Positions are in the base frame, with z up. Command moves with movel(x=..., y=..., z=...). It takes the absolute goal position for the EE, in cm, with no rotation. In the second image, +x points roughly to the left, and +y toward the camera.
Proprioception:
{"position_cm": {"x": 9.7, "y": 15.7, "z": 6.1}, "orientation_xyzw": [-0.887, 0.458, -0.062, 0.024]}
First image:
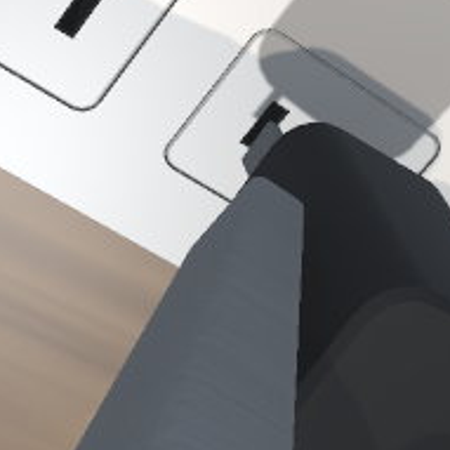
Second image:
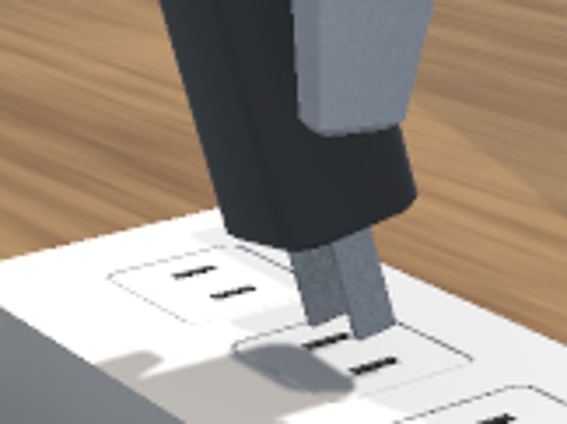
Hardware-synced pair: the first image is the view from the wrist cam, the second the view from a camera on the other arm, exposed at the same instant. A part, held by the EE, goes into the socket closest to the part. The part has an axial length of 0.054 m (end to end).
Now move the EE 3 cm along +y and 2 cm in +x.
movel(x=11.7, y=18.7, z=6.1)

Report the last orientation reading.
[-0.887, 0.458, -0.062, 0.024]
